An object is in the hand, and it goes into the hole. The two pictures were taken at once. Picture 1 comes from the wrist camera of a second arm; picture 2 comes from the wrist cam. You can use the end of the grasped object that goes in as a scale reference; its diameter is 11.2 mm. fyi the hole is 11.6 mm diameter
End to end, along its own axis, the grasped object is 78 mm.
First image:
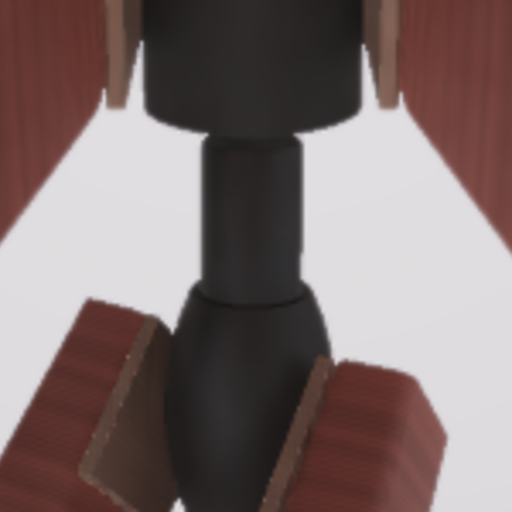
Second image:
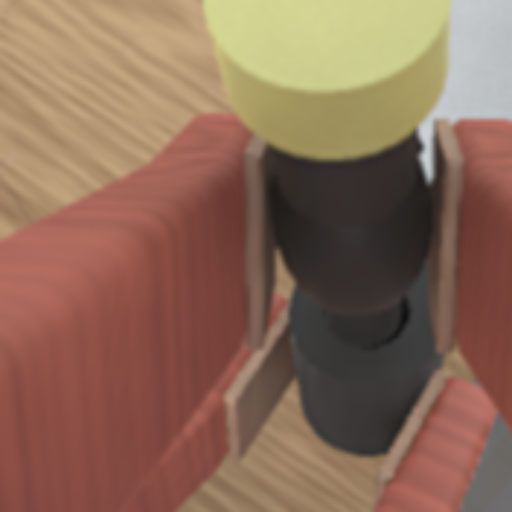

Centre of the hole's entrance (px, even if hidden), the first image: [253, 104]
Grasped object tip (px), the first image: [252, 140]
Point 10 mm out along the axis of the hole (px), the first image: [253, 190]
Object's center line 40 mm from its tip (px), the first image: [249, 474]
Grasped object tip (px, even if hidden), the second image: [363, 312]
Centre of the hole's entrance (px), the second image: [369, 310]
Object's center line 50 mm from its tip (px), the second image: [344, 144]
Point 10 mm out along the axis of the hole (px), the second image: [369, 279]
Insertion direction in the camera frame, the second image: [0.01, 0.58, 0.81]
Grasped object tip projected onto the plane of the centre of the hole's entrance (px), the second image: [363, 322]
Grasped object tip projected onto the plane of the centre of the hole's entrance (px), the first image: [252, 109]
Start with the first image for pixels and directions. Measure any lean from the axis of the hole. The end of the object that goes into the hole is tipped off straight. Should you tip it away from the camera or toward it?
toward
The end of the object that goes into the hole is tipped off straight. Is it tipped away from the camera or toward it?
away
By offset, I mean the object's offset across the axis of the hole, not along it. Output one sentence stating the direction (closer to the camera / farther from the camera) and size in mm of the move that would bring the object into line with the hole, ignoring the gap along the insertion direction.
Move it 2 mm farther from the camera.
